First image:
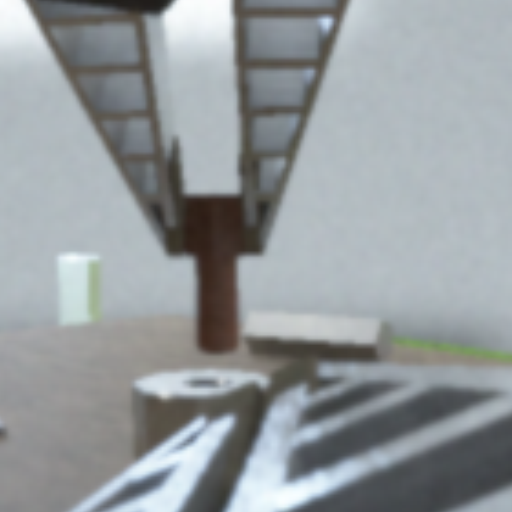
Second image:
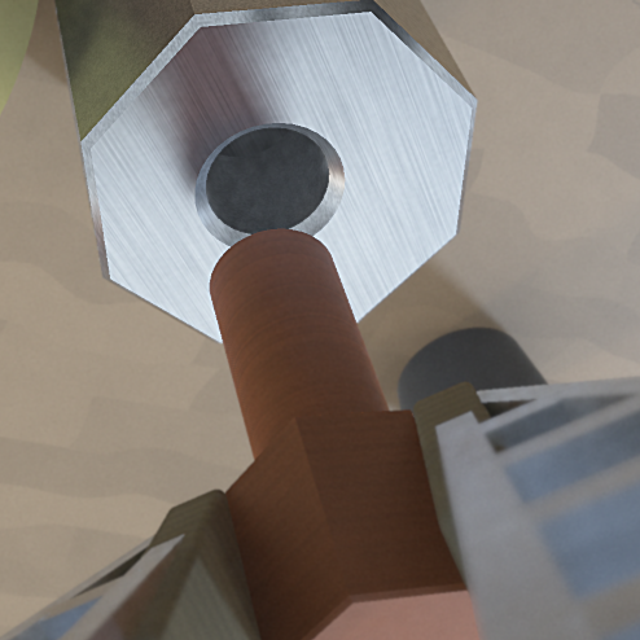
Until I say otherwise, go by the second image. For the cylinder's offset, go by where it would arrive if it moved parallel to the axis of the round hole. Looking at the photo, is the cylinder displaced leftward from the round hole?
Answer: Yes
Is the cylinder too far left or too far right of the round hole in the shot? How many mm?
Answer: Left, 3.3 mm
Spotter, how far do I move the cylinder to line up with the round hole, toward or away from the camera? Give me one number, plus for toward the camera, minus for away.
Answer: +3.3 mm
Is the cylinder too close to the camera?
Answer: No.
